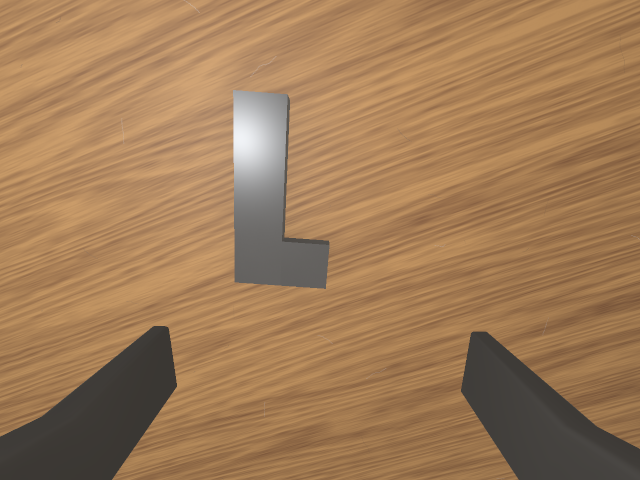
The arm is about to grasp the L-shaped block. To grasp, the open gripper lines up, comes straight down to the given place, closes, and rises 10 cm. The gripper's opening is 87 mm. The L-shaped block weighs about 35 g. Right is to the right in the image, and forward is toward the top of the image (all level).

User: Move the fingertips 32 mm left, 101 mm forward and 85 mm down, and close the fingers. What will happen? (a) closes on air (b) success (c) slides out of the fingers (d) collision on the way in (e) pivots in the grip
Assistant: b
